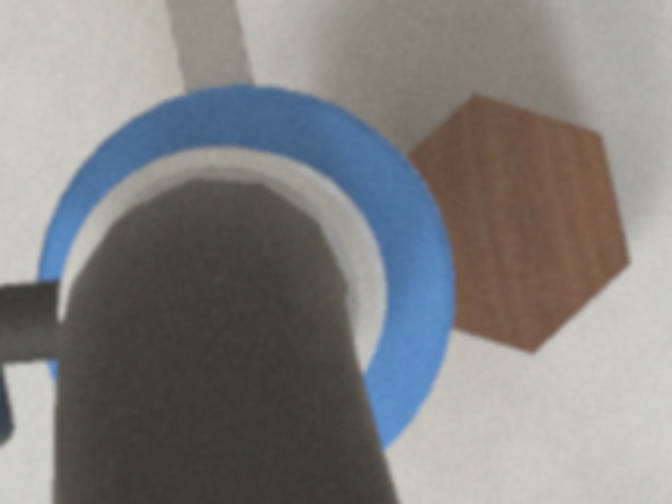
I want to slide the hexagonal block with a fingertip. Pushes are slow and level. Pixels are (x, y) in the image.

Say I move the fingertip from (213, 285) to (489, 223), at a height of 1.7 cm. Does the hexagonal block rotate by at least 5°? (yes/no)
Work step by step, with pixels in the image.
In the image, it goes mostly right.
The center of mass is at (502, 222).
The push's line passes through the center of mass.
Pushing right, through the center of mass, slides it with almost no turn.
Answer: no
